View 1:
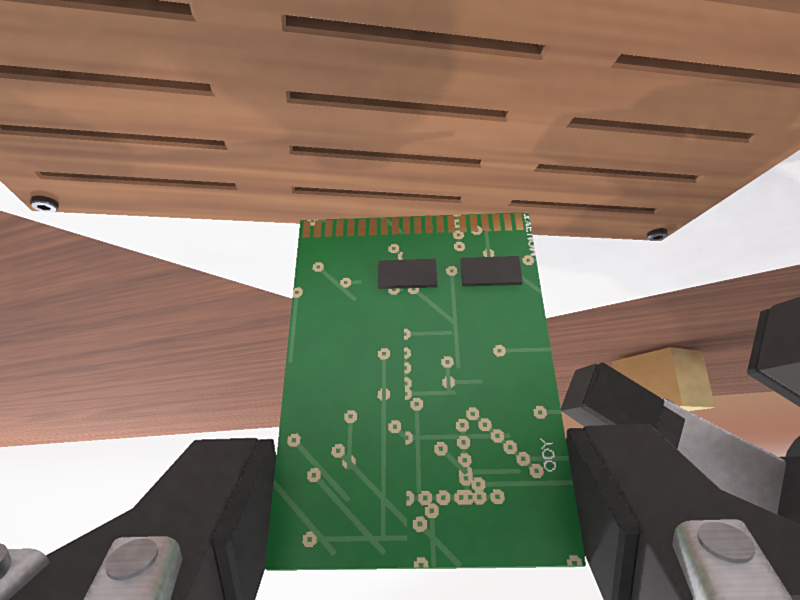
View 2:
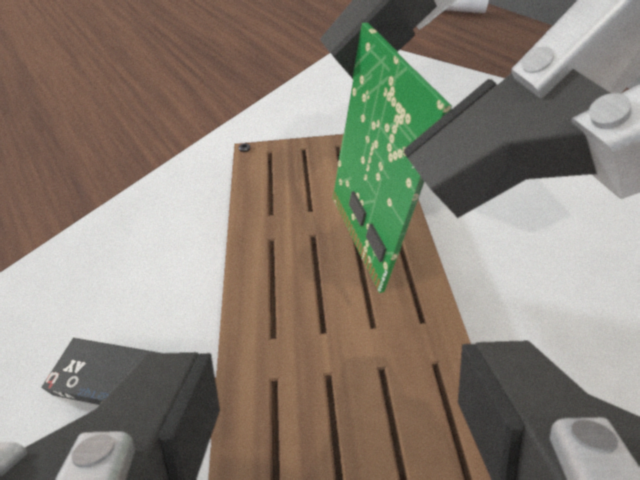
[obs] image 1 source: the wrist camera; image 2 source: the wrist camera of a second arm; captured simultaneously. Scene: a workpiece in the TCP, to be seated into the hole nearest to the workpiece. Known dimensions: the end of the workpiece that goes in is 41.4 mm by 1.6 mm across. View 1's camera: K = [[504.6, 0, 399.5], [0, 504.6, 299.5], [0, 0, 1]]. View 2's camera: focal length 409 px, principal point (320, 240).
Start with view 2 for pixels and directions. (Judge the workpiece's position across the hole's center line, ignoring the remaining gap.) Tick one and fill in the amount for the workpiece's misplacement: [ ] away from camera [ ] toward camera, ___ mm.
Toward camera, 2.6 mm

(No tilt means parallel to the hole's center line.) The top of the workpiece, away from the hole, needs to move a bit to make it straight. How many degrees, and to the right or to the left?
8.1° to the left

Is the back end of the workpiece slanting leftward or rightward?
It slants rightward.

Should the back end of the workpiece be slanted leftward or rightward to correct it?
It should be slanted leftward.

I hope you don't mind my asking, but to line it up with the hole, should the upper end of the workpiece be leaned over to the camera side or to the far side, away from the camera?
Camera side

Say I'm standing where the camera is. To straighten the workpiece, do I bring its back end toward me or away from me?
Toward

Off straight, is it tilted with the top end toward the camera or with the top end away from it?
Top away

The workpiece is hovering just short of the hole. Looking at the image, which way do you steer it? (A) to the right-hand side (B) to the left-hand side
A

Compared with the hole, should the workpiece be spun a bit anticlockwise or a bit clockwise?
clockwise
